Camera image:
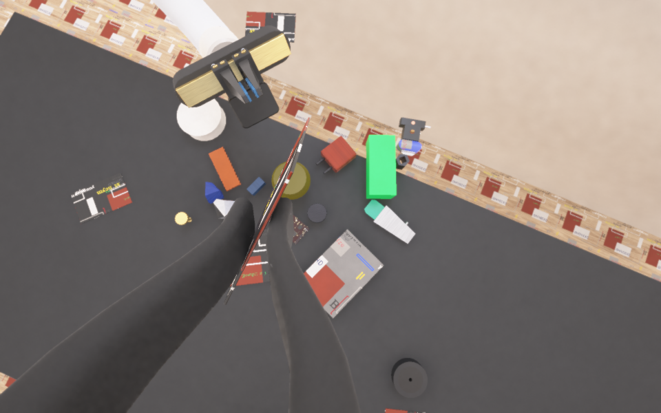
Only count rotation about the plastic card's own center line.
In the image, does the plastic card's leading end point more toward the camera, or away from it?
Away

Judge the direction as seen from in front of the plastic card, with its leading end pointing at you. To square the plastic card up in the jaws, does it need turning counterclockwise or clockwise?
Clockwise

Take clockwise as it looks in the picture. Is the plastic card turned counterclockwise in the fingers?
No

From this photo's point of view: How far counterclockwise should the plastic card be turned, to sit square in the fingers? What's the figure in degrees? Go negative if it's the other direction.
+28.2
